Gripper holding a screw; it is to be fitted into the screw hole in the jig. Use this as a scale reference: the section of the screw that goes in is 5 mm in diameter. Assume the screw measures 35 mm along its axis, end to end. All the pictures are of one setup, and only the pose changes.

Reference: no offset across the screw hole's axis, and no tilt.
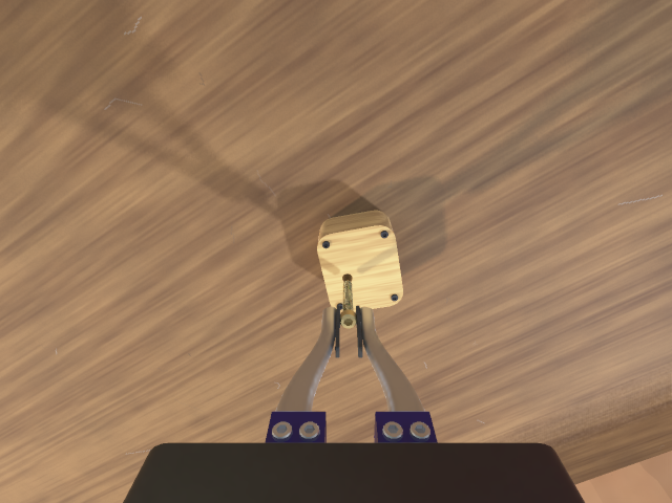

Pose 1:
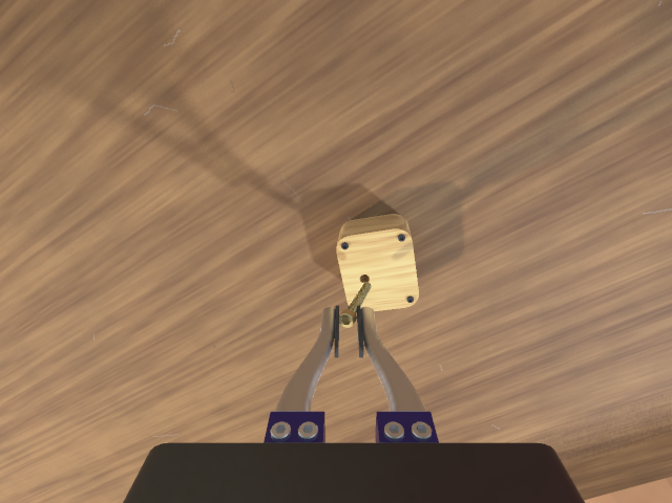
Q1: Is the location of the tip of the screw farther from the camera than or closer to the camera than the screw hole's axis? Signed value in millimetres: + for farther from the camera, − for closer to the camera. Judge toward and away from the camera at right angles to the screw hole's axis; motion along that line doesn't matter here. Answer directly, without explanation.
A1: -3.8
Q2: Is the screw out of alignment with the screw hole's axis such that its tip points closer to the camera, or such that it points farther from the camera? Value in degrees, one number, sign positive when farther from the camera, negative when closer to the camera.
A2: 0
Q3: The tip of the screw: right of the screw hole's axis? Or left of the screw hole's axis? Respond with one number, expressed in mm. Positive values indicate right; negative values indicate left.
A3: 1.5
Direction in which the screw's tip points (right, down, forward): [0.33, -0.38, 0.86]
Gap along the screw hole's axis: 14.3 mm

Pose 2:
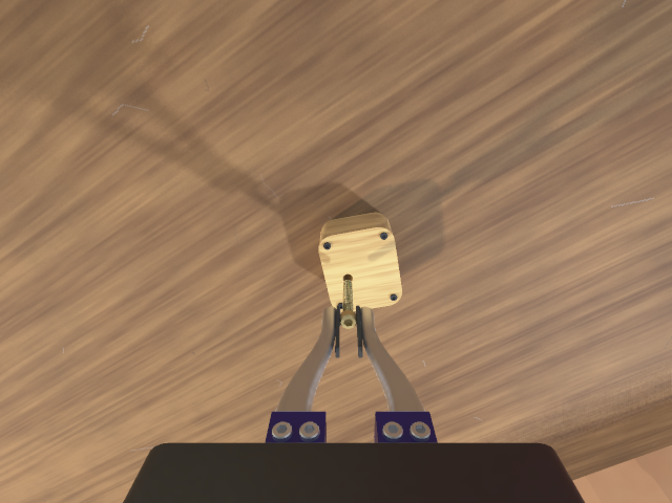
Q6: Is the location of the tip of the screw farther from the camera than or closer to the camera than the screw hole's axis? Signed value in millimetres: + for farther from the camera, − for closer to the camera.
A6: -3.7
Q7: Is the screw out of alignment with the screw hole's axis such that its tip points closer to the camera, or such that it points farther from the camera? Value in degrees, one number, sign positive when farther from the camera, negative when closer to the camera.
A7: -1
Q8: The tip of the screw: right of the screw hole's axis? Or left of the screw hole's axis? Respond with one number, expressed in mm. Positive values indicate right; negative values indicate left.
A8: -0.2
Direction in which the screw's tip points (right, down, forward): [0.00, -0.43, 0.90]
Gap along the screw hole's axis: 12.1 mm

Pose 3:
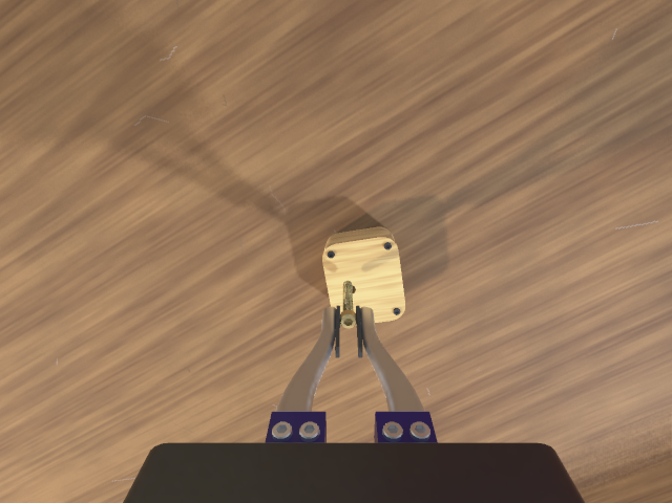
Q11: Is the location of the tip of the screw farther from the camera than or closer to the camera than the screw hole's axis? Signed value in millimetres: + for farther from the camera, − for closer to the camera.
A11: -6.6
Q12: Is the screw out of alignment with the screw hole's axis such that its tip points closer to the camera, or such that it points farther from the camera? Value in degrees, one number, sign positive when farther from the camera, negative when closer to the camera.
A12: -8
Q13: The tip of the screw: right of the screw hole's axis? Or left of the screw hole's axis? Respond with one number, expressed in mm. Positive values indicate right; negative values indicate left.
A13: -1.8
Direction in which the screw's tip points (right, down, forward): [0.00, -0.41, 0.91]
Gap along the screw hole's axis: 8.6 mm

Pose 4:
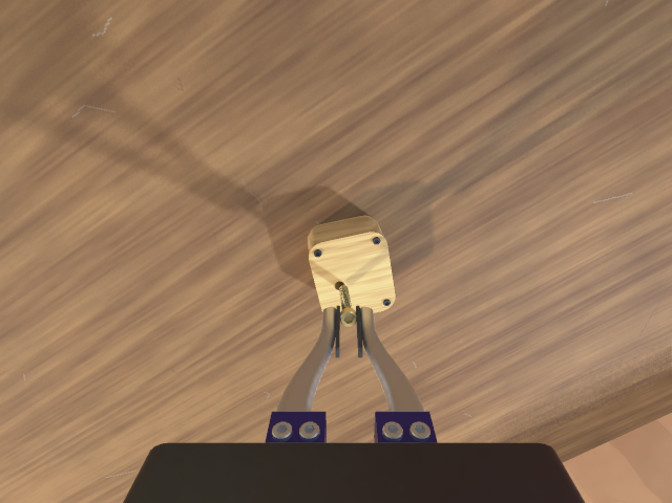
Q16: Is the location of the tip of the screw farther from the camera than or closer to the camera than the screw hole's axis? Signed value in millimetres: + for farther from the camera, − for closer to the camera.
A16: 0.3
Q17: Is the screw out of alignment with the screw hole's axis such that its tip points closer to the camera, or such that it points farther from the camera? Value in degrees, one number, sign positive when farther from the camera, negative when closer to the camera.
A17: 8
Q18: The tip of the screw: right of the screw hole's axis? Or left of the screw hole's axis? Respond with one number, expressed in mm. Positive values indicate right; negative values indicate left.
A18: 1.8
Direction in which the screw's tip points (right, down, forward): [-0.07, -0.30, 0.95]
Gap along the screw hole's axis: 3.3 mm

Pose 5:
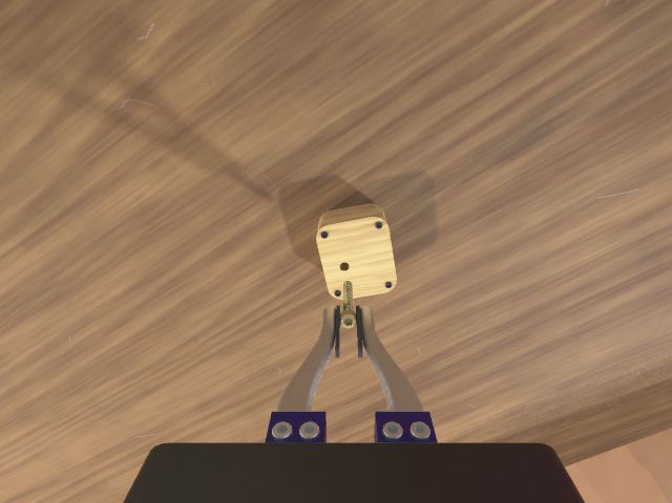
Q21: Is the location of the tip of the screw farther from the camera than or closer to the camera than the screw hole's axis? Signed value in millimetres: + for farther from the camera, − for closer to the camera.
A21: -0.7
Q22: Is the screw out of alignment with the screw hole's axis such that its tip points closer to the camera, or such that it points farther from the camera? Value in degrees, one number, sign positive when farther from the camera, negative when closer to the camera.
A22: 0
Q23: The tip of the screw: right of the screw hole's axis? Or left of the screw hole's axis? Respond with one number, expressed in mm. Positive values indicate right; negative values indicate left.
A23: 1.8
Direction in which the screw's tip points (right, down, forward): [0.01, -0.40, 0.92]
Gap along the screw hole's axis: 22.7 mm

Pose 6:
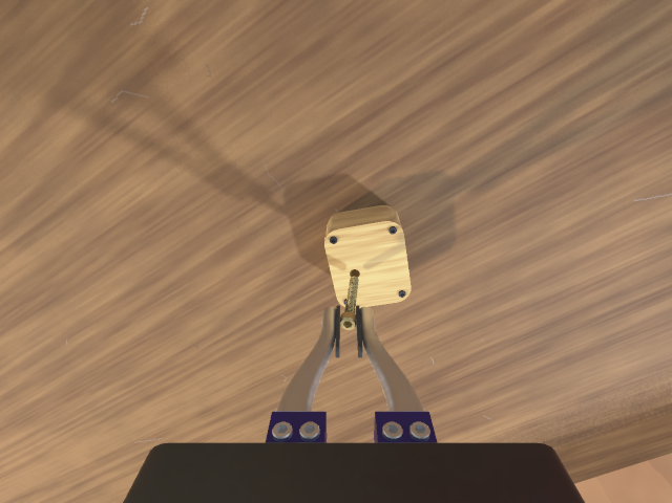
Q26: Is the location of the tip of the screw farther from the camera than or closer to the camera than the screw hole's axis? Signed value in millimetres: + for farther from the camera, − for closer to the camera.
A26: -0.1
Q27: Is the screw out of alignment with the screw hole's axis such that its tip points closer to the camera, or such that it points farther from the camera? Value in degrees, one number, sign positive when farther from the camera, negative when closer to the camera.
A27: -6
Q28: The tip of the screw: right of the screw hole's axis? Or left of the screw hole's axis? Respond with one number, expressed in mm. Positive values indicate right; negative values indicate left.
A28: -0.2
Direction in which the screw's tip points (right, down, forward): [0.11, -0.52, 0.85]
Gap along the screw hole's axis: 6.5 mm

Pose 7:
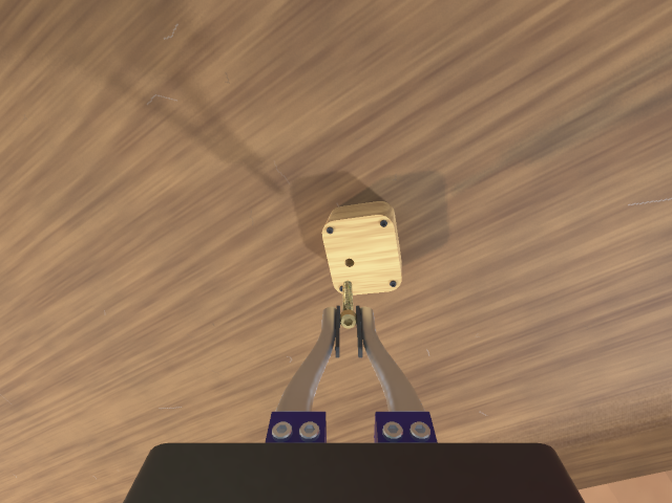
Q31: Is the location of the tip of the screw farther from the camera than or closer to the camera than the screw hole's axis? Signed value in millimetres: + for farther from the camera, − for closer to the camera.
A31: -0.5
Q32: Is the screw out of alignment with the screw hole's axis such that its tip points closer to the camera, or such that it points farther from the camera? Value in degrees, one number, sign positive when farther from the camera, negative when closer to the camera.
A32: 3
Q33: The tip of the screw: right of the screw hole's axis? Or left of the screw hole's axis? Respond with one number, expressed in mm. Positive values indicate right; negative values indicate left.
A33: 2.0
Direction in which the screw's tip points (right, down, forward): [0.00, -0.41, 0.91]
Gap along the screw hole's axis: 25.5 mm
